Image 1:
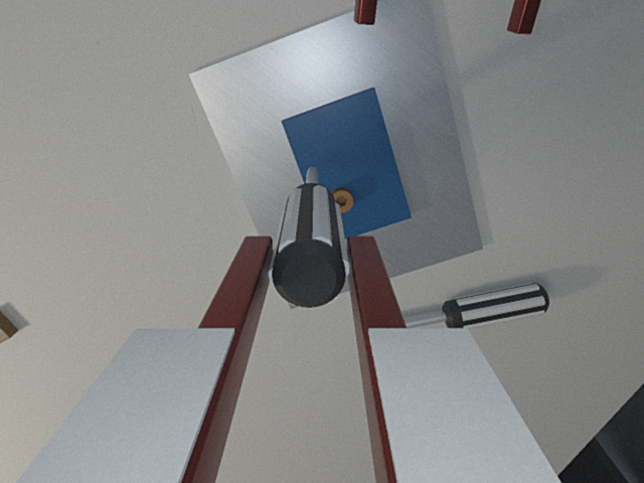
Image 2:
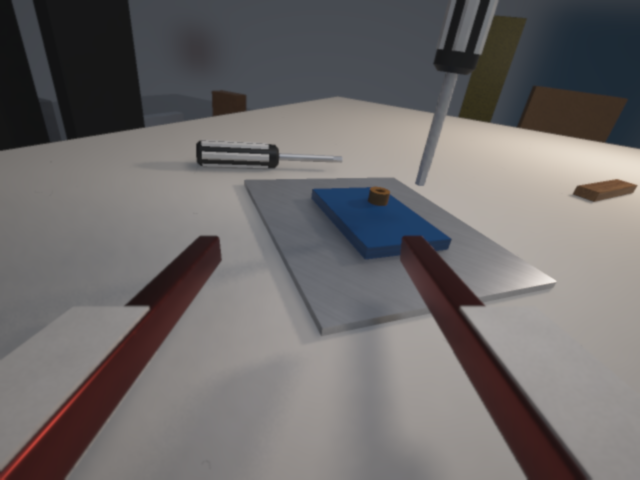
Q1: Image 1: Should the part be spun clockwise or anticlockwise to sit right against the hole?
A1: anticlockwise
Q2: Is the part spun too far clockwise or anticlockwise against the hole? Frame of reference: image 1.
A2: clockwise
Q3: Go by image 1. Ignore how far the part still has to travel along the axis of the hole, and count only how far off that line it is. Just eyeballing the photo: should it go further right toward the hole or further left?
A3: It should go further right.
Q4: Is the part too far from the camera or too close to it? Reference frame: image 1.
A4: Too close to the camera, by 24.9 mm.
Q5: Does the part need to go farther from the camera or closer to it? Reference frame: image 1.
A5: Farther from the camera, by 24.9 mm.
